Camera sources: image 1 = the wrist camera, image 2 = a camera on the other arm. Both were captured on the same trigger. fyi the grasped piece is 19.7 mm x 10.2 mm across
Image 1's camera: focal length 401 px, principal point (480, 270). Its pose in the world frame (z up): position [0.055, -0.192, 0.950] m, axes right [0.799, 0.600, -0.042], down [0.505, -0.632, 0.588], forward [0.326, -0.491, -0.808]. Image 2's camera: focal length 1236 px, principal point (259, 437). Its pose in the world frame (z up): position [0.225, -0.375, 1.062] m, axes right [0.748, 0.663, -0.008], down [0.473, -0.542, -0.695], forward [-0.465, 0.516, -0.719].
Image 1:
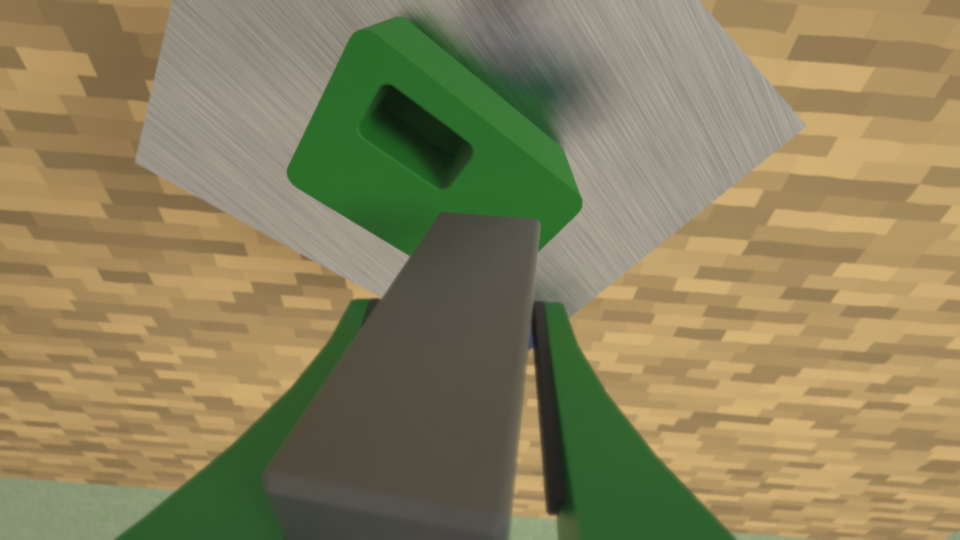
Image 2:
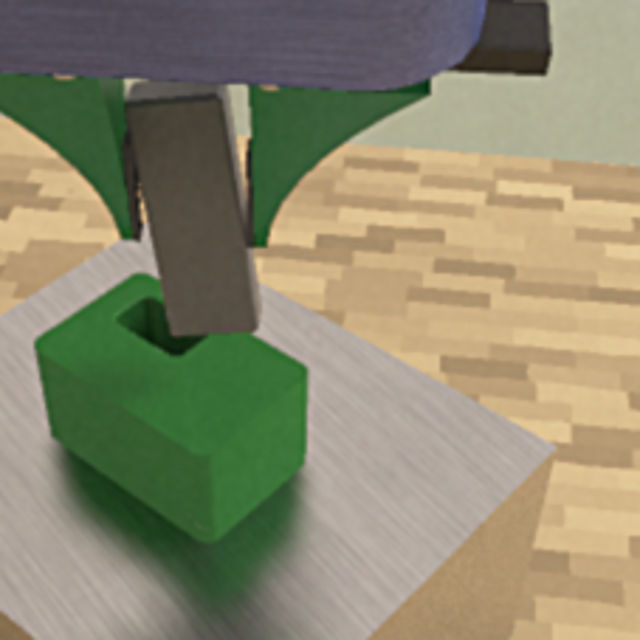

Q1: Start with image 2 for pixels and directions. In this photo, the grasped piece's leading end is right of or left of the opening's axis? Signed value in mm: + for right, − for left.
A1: 12.9
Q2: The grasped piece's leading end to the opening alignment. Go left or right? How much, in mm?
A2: 12.9 mm left
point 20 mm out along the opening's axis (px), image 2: (155, 258)
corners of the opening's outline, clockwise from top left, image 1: (383, 79), (476, 149), (443, 193), (354, 132)
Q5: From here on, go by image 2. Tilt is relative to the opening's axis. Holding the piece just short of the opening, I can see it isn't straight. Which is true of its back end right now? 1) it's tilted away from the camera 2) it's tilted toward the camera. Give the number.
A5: 1
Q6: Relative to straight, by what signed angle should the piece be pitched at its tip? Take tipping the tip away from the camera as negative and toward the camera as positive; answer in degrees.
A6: -7°
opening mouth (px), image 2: (161, 325)
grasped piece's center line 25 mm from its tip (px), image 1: (462, 312)
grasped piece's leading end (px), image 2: (217, 323)
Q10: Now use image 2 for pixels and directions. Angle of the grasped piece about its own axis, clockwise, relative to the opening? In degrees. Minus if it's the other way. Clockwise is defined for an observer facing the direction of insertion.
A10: -37
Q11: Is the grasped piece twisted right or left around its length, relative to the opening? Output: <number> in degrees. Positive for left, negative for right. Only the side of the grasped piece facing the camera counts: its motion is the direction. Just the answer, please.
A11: -37
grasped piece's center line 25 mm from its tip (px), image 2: (199, 225)
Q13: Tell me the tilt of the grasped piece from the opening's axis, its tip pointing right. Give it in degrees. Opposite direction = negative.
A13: 6
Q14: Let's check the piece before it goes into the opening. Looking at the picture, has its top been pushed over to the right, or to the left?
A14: Left
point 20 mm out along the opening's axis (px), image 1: (395, 181)
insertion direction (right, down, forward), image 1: [0.04, -0.59, 0.81]
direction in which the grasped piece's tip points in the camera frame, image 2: [0.13, 0.76, 0.64]
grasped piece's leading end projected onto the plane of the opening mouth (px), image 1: (490, 205)
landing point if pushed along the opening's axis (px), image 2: (219, 369)
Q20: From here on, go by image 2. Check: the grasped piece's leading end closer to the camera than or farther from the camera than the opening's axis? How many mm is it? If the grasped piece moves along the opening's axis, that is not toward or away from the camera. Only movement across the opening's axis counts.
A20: 16.5 mm closer
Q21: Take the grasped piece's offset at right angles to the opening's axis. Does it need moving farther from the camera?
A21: Yes.
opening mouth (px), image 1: (415, 141)
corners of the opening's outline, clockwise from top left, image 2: (110, 318), (147, 293), (212, 332), (176, 358)
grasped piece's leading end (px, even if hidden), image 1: (488, 237)
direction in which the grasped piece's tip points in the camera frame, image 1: [0.17, -0.50, 0.85]
